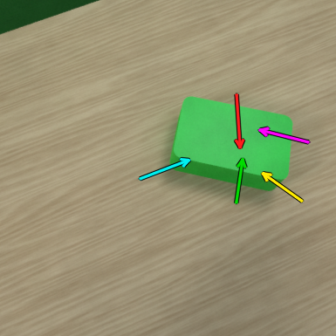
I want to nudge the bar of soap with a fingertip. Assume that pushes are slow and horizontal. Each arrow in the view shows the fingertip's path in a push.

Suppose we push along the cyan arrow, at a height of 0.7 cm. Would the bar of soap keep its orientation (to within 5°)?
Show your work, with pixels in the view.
The push goes from [140, 178] to [188, 160].
In the view, it goes mostly right.
The center of mass is at [229, 143].
The push's line passes through the center of mass.
Pushing right, through the center of mass, slides it with almost no turn.
Answer: Yes.
